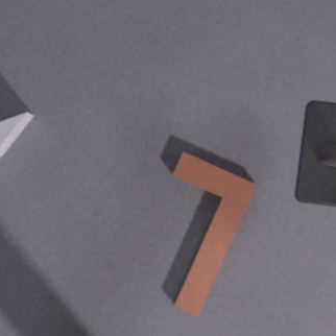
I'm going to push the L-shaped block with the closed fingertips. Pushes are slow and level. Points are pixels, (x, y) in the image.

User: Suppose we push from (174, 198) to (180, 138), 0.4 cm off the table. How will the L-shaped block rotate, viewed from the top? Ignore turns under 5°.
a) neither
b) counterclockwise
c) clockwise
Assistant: c
